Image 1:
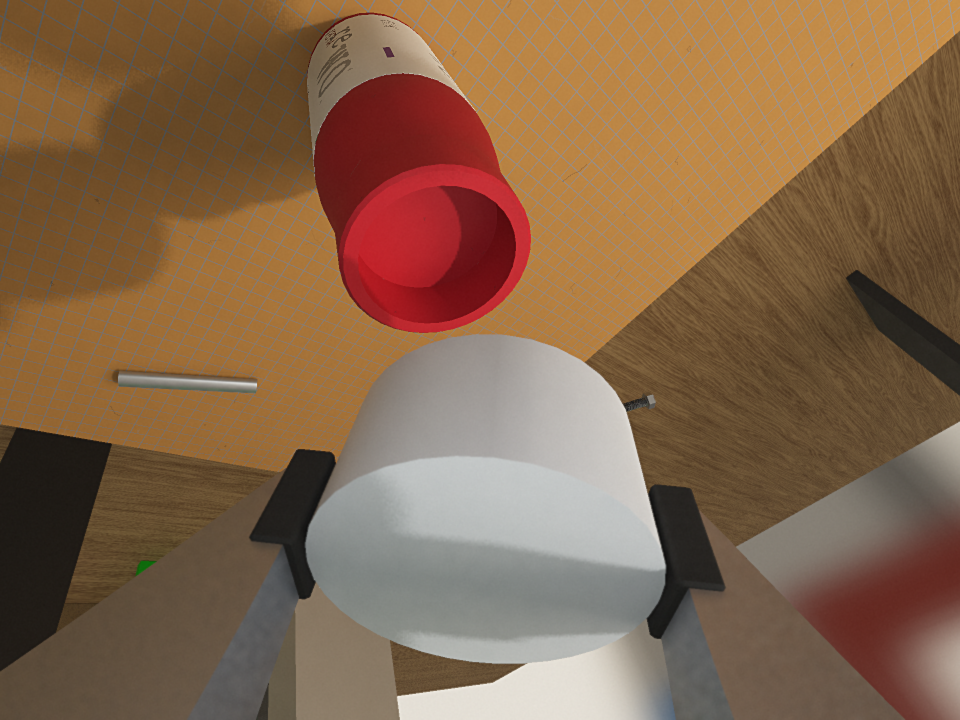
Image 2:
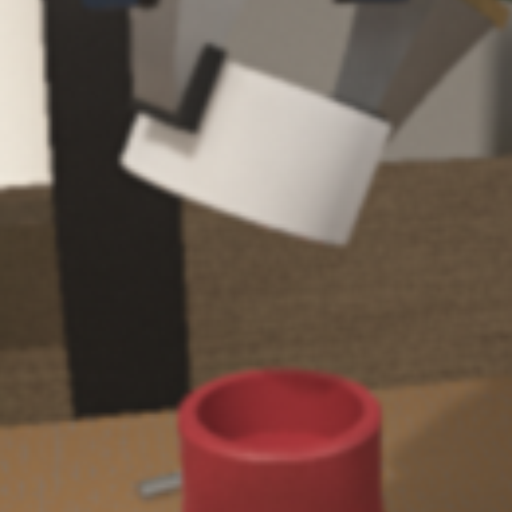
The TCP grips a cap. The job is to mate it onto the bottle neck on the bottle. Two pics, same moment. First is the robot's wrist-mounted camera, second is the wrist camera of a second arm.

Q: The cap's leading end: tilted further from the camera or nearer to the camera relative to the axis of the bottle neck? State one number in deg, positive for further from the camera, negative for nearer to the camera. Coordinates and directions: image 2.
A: -9
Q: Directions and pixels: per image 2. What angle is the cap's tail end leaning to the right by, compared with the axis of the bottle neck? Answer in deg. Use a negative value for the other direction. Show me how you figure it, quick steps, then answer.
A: Leading end at (234, 201)
20 mm back along its center line: (267, 114)
If it were straight, that would be at (232, 109)
The difference has a component of 34.4 px to the right
At about 4.7 px/mm, that's 34.4 / 4.7 = 7.3 mm
Its tail end leans asin(7.3 / 20) = 21° that way, so its leading end points to the left
So: 21
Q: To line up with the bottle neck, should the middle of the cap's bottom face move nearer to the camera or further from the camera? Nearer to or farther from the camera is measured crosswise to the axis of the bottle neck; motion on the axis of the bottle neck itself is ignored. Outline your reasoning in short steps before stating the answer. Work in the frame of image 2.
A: Image 2: leading end at (234, 201), bottle neck at (279, 408)
Image 1: leading end at (492, 447), bottle neck at (440, 262)
Let g be the gap along the axis, d the offset away from image 2's camera, and s the offset to the right in image 2
s ≈ -8.7 mm
In image 2 it looks 44.6 mm out along the axis: 0.9 g + 0.44 d + 0.01 s = 44.6
In image 1 it looks -3.0 mm across the axis (right is positive): -0.9 d - 0.43 s = -3.0
Solving: g = 46.0 mm, d = 7.5 mm
So: Nearer
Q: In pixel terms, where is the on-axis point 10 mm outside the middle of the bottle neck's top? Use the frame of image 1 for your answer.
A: (449, 287)
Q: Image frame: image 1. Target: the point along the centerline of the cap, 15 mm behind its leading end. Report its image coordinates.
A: (486, 512)
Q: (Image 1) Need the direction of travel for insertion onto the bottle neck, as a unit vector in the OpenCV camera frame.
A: [-0.26, -0.70, 0.67]
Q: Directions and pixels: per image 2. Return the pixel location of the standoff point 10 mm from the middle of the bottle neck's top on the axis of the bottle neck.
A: (278, 367)
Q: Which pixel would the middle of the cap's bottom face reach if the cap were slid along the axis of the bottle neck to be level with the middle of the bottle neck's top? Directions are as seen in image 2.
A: (241, 395)
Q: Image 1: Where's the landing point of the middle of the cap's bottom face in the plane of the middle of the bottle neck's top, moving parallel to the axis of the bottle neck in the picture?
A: (441, 299)
